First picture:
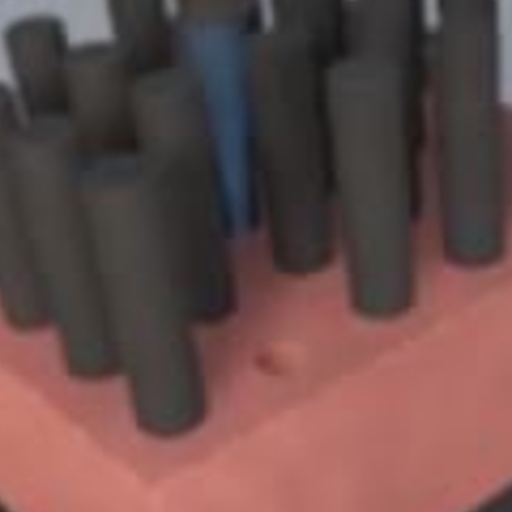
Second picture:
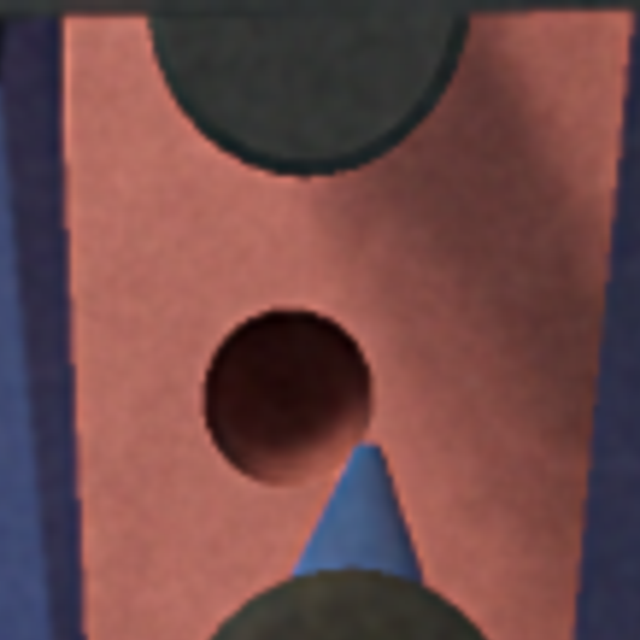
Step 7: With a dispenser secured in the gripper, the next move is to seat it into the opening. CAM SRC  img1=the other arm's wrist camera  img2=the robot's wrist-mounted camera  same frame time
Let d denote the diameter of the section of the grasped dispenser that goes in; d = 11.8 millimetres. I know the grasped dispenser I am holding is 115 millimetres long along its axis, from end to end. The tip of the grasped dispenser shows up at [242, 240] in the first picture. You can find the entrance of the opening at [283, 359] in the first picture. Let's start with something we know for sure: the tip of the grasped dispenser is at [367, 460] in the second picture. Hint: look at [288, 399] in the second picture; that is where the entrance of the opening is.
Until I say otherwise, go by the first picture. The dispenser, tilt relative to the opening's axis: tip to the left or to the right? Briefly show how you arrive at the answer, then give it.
Tip at [242, 240]
50 mm back along its center line: [218, 27]
If it were straight, that would be at [208, 26]
The difference has a component of 9.2 px to the right
At about 4.91 px/mm, that's 9.2 / 4.91 = 1.9 mm
Its tail end leans asin(1.9 / 50) = 2° that way, so its tip points to the left
Answer: Left
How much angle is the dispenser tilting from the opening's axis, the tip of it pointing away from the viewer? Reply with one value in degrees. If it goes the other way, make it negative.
1
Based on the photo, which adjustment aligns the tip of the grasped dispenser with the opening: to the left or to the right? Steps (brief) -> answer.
Tip at [242, 240], opening at [283, 359]
Gap along the axis ≈ 31.6 mm
Pushed straight in, it lands at [260, 355]
Its miss has a component of 21.9 px to the left
Scale that way ≈ 4.21 px/mm
Offset = 21.9 / 4.21 = 5.2 mm
Answer: Right
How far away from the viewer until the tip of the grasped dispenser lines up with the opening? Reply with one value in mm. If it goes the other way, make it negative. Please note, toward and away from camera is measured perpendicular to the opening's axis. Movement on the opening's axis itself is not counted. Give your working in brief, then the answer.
Tip at [242, 240], opening at [283, 359]
Gap along the axis ≈ 31.6 mm
Pushed straight in, it lands at [260, 355]
Its miss has a component of 7.1 px away from the viewer
Scale that way ≈ 2.34 px/mm
Offset = 7.1 / 2.34 = 3.0 mm
Answer: -3.0
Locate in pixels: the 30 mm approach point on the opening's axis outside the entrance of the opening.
[267, 249]
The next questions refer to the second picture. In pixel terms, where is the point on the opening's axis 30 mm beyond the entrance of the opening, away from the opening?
[285, 493]
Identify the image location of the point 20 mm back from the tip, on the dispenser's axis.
[361, 544]
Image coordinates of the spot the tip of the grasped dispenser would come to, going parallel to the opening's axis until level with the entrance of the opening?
[359, 364]
